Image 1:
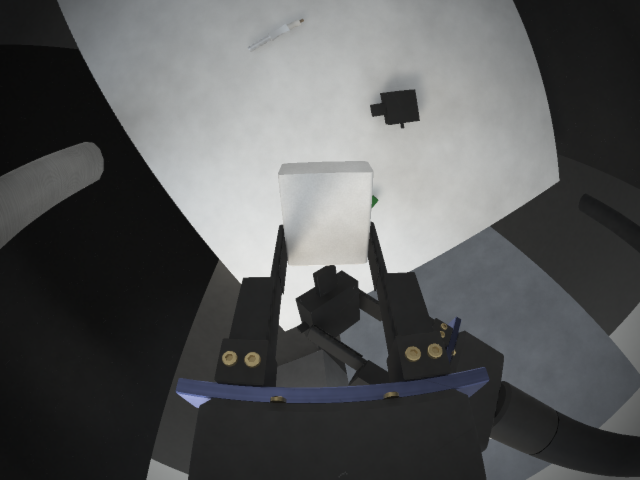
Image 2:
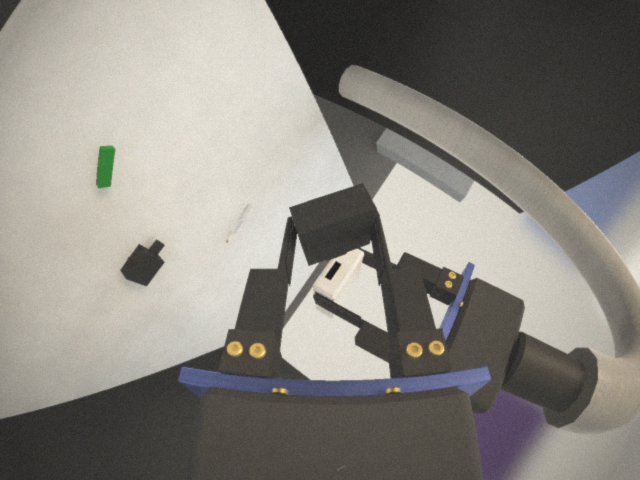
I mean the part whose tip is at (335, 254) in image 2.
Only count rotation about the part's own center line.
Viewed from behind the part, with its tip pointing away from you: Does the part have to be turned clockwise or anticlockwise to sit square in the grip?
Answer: clockwise
